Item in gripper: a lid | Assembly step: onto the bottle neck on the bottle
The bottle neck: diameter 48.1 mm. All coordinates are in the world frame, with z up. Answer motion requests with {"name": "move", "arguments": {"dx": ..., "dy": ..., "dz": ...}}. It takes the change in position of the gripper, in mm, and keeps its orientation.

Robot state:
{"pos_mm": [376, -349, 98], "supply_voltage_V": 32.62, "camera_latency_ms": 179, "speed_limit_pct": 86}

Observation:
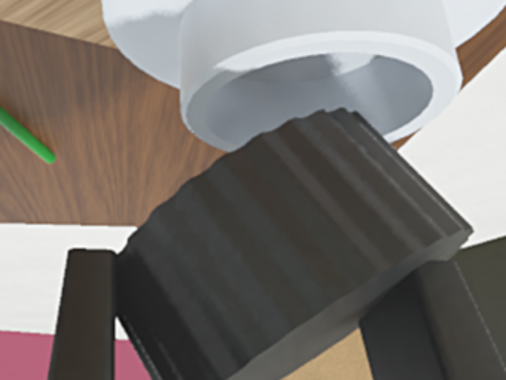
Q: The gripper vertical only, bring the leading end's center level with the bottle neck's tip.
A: {"name": "move", "arguments": {"dx": 0, "dy": 0, "dz": -19}}
